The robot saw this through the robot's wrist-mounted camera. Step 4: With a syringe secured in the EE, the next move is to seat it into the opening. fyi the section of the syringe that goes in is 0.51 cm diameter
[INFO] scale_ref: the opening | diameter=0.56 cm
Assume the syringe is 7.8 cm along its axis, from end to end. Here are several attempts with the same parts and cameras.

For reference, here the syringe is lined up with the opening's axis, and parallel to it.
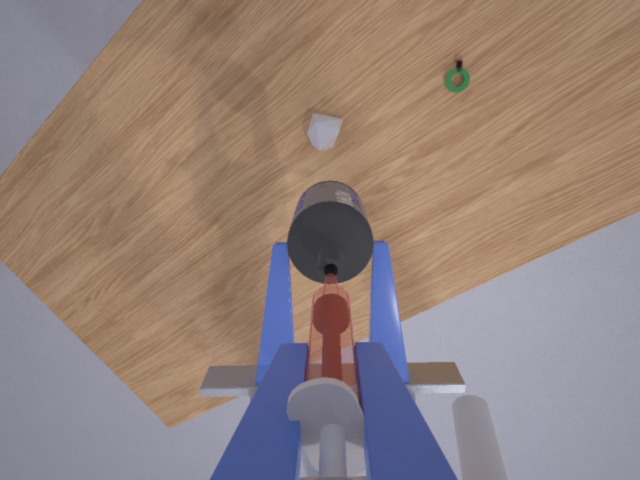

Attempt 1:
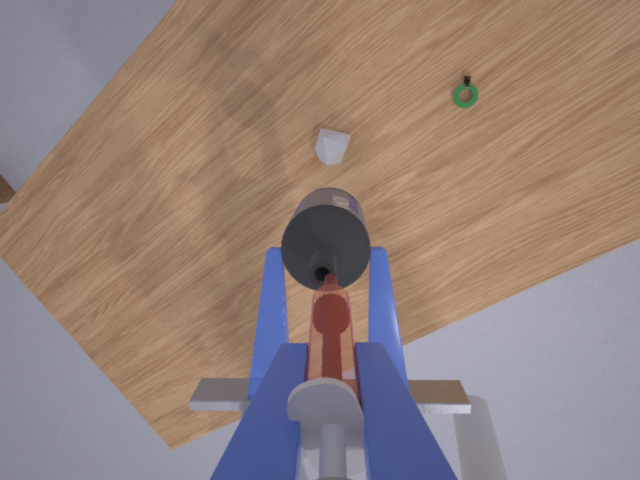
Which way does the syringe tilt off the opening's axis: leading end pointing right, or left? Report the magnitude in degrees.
3° left

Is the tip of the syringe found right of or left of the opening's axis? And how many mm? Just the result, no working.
3.2 mm right

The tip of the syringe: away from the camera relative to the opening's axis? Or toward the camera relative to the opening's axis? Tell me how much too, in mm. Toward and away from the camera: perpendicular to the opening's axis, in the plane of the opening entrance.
1.3 mm away

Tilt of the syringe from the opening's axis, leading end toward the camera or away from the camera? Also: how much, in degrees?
3° toward

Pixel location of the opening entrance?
(322, 273)

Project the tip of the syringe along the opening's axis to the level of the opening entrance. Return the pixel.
(330, 278)

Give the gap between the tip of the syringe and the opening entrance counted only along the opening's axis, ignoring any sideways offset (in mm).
0.3

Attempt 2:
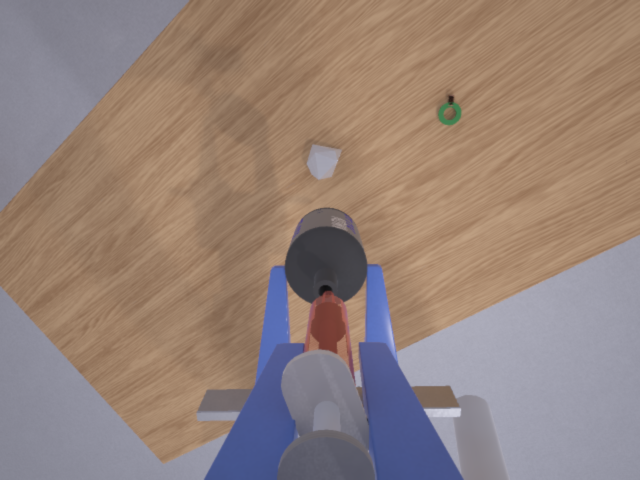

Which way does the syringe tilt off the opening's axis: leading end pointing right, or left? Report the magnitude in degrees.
0°

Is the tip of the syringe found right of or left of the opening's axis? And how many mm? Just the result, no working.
1.1 mm right

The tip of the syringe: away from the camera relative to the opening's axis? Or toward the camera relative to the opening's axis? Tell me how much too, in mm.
3.0 mm toward

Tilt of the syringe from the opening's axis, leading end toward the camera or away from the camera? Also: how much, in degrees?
6° away

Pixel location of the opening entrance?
(325, 291)

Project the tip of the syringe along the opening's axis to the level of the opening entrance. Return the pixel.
(328, 284)

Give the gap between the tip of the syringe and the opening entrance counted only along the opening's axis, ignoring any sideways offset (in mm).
10.6

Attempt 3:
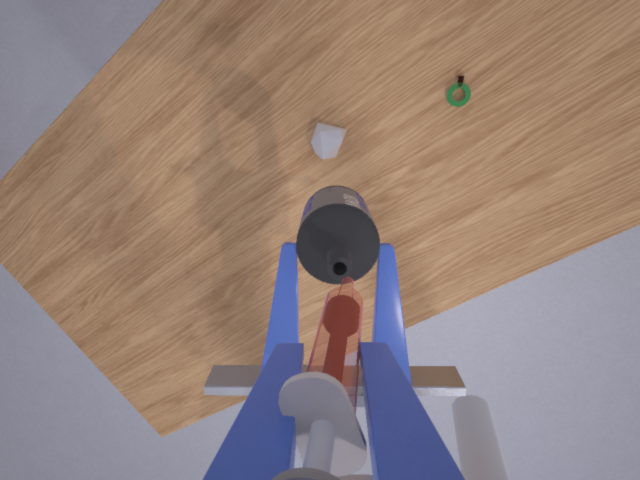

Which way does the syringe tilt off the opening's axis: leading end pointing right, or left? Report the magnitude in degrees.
7° right

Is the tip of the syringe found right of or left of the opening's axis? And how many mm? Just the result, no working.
2.5 mm right

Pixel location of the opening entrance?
(339, 268)

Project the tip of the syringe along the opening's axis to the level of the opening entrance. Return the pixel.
(346, 268)

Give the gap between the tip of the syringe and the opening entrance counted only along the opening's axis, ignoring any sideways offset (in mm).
11.2

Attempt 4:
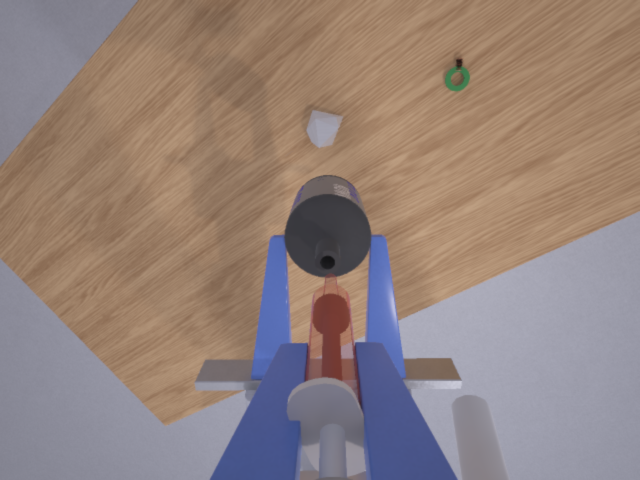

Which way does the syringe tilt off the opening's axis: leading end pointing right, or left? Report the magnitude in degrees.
0°

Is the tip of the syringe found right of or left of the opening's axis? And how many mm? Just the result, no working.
1.1 mm right

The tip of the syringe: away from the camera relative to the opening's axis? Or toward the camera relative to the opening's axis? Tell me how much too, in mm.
3.0 mm away

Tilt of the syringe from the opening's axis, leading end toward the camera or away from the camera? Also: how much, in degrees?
0°

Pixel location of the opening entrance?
(327, 262)

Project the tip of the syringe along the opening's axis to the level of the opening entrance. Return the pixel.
(330, 269)

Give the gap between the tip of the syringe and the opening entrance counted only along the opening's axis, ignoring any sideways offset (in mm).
7.0

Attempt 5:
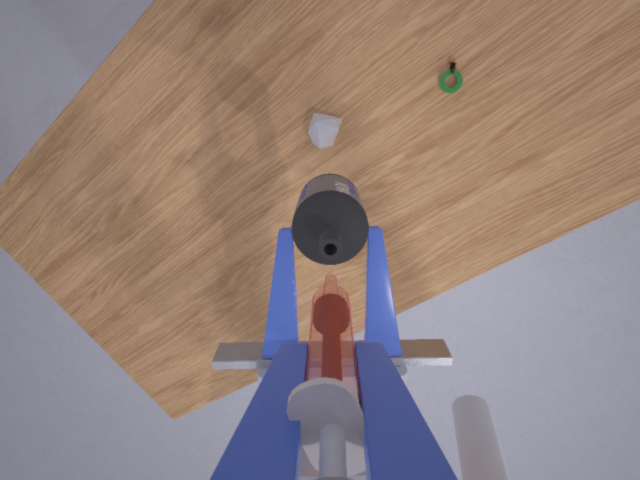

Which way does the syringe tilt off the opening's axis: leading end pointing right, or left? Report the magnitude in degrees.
0°

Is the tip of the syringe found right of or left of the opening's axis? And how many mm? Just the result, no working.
0.0 mm

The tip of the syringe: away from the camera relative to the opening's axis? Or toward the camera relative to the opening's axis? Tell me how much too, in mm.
0.0 mm

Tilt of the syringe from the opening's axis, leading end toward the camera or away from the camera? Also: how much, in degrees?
0°

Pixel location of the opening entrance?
(330, 249)

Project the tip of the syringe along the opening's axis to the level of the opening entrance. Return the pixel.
(330, 249)

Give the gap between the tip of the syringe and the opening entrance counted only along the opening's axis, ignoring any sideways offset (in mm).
26.7

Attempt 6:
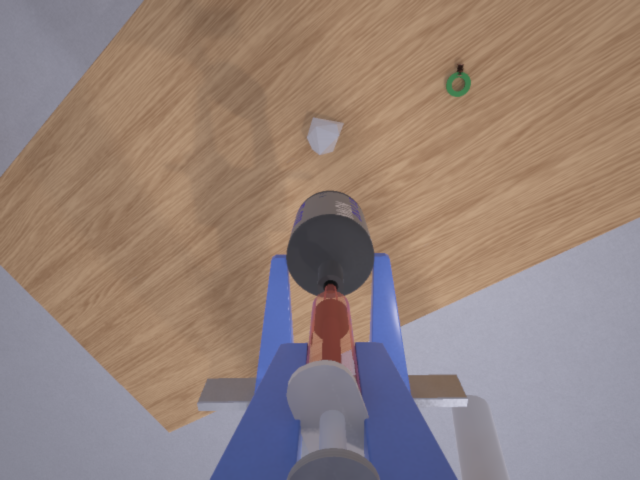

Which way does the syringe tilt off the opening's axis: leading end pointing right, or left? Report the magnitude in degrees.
0°

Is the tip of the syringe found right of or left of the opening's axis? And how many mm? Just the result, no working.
0.0 mm

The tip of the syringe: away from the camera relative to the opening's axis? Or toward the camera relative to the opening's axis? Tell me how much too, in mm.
0.0 mm

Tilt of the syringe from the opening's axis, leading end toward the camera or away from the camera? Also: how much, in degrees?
6° away

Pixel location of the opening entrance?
(330, 286)

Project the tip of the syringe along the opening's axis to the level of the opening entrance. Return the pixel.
(330, 286)

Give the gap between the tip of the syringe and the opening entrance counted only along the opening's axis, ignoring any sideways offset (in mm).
2.2

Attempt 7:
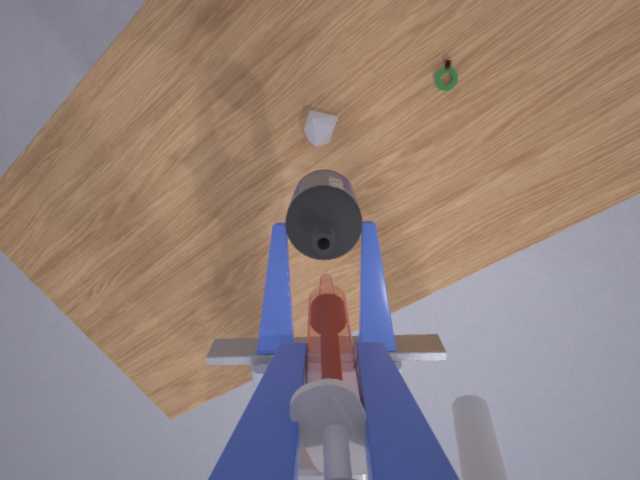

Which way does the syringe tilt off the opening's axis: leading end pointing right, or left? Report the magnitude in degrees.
2° left

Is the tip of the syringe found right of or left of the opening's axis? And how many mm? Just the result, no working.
1.0 mm right

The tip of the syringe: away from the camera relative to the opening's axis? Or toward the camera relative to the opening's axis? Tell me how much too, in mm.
1.8 mm away

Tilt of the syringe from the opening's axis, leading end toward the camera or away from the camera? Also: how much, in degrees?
0°

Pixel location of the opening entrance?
(323, 243)

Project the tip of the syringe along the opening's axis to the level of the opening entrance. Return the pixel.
(325, 247)

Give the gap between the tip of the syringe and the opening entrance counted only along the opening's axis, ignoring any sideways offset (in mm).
27.9
